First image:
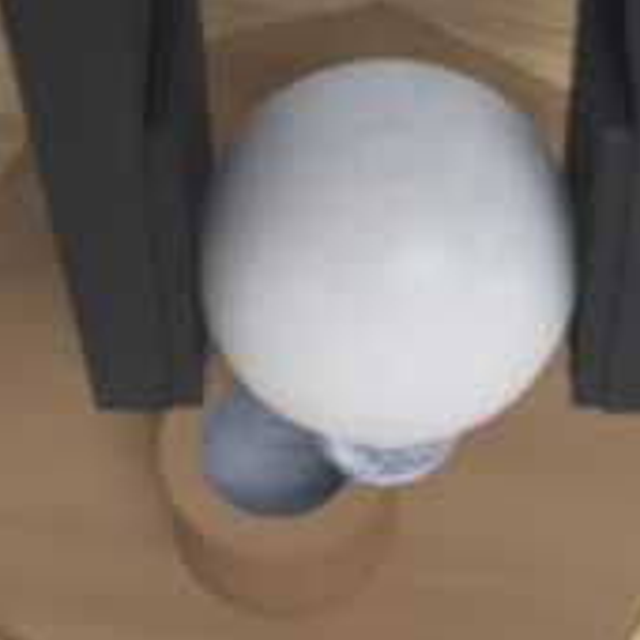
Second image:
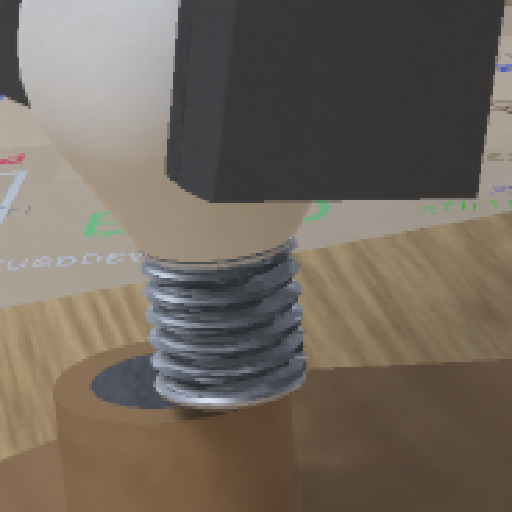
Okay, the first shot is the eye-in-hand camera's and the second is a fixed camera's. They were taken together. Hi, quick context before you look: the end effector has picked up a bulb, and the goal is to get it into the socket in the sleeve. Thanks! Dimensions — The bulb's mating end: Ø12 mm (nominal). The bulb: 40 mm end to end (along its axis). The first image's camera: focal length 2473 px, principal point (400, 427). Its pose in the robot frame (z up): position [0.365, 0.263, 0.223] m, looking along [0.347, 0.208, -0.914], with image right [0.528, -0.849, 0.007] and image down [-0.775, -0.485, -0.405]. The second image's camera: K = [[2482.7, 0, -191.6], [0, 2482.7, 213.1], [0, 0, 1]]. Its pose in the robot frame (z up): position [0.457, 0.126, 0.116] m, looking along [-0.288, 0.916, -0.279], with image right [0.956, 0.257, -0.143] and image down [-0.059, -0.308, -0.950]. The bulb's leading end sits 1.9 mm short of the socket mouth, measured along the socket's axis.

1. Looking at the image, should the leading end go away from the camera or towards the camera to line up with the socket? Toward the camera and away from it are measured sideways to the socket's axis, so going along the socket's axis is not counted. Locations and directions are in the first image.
Towards
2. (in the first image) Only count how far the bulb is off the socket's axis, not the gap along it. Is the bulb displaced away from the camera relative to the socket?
Yes
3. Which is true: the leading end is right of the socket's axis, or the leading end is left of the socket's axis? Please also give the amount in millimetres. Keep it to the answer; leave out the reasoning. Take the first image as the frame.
Right, 8.6 mm
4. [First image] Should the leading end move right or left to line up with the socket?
Left
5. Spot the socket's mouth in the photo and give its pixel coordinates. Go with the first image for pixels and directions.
(278, 444)
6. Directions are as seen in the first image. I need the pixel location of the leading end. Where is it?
(386, 417)
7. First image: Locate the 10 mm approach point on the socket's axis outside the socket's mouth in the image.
(272, 391)
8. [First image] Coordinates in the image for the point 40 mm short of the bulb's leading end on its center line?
(388, 160)
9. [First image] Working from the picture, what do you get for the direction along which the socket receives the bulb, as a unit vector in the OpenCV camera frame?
[-0.01, 0.40, 0.91]
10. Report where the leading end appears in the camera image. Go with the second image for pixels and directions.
(231, 383)
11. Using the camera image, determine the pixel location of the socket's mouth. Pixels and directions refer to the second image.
(169, 378)
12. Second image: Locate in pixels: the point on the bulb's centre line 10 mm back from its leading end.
(218, 260)
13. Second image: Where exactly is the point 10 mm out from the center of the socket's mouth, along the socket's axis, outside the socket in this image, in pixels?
(156, 260)
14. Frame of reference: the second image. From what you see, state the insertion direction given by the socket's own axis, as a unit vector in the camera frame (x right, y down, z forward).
[0.14, 0.95, 0.28]
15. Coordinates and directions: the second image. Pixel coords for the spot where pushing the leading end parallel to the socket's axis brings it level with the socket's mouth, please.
(233, 406)
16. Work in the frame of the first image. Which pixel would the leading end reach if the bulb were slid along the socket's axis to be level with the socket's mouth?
(386, 427)
